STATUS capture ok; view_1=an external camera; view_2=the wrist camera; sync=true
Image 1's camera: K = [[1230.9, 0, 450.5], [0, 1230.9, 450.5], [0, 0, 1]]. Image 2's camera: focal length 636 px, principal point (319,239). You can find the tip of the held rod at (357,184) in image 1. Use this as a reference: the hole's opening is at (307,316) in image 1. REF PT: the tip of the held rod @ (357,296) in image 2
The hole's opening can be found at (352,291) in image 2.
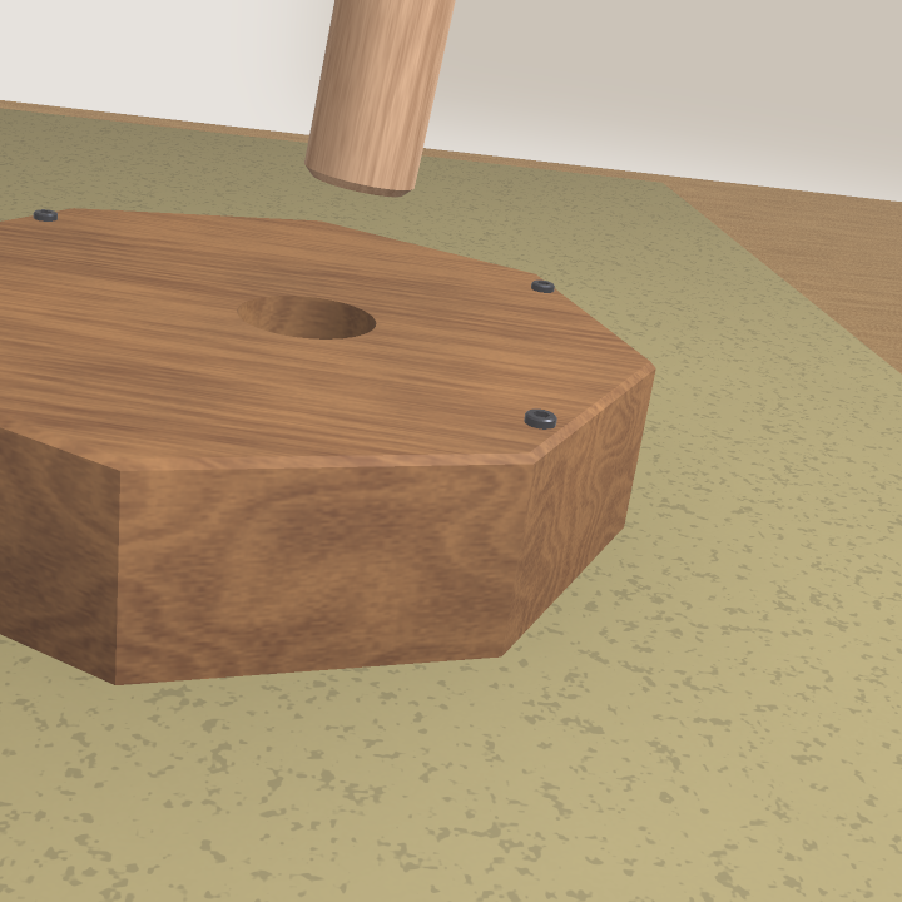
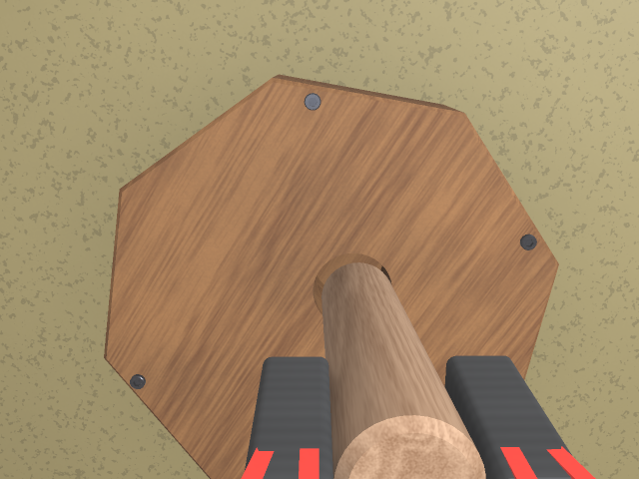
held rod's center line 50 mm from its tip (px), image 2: (377,368)
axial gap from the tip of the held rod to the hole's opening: 22.3 mm
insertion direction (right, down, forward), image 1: [-0.13, 0.91, 0.39]

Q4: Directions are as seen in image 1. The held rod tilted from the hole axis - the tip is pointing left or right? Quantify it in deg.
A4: left, 6 deg

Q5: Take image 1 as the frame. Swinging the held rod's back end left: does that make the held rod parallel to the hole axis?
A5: yes

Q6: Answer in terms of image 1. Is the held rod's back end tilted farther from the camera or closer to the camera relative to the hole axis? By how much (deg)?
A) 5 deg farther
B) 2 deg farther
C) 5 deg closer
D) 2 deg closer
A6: B
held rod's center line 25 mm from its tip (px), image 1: (389,26)
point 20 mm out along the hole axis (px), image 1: (317,197)
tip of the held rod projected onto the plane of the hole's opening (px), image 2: (352,268)
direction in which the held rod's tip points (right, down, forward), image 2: [-0.01, -0.17, 0.99]

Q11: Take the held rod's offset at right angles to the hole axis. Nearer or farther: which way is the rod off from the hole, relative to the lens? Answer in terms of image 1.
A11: Farther

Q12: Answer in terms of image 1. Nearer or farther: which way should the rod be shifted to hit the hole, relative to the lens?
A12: Nearer

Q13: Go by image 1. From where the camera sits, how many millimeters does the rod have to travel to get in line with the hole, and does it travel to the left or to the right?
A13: 6.3 mm, to the left

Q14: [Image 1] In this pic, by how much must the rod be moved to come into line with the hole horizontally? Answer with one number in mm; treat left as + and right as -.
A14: +6.3 mm
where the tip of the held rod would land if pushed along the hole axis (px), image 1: (345,314)
